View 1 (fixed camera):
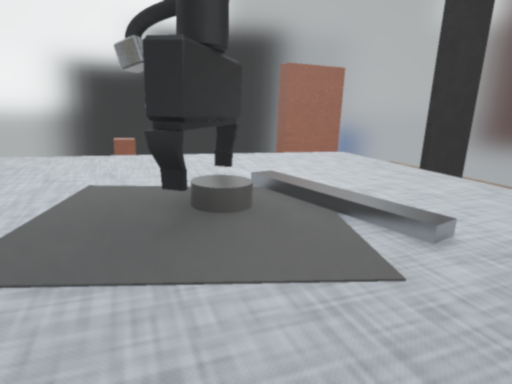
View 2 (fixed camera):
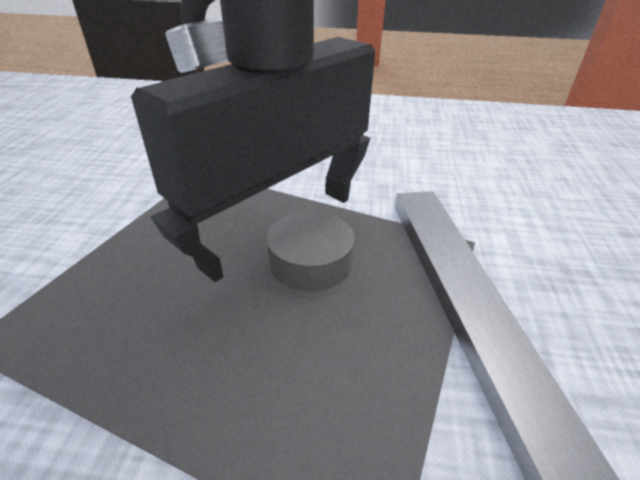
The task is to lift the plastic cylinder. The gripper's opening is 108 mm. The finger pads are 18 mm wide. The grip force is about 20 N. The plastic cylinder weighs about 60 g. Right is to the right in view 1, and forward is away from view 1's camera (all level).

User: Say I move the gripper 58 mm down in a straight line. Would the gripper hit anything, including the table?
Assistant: Yes.
